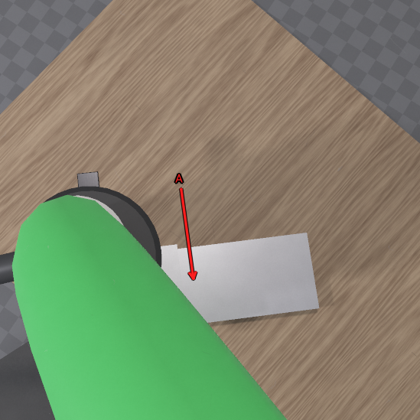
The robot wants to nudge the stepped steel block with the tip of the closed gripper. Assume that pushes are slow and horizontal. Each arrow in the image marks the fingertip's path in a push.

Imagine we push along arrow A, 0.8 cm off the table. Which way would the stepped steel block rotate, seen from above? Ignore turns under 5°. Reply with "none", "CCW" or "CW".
none

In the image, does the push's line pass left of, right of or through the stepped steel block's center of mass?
Through it

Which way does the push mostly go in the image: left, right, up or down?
down

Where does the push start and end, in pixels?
From (181, 189) to (193, 278)
